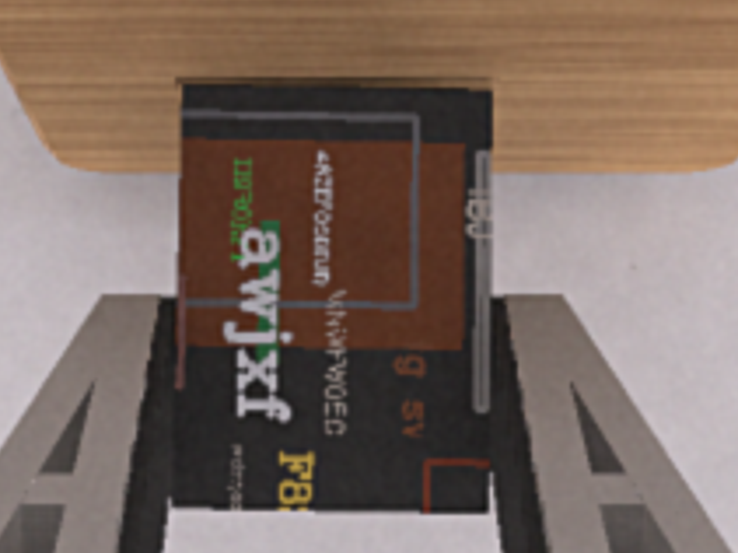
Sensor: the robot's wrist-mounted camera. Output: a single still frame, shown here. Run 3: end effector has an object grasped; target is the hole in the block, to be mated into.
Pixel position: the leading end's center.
[337, 86]

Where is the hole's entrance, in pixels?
[336, 82]

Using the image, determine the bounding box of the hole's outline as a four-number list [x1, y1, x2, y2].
[182, 78, 489, 86]

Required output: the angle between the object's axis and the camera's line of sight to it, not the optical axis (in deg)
89.5 degrees

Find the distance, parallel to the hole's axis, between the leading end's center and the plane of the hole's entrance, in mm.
2 mm

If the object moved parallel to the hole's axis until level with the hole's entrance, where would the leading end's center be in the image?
[337, 67]

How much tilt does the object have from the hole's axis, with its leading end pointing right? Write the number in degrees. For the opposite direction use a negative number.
+1.0

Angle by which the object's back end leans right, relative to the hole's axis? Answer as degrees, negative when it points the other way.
-1.0

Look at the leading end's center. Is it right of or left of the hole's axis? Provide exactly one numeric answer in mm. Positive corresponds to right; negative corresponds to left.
0

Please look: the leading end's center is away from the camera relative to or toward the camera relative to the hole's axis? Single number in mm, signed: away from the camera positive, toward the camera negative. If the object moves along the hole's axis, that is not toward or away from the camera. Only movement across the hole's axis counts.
-4

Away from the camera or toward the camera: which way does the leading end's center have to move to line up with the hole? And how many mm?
Away, 4 mm

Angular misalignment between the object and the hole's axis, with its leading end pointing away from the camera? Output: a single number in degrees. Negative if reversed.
-15.1

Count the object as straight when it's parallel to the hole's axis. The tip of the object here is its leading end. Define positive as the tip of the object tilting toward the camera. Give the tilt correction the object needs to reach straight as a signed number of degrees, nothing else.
-15.1
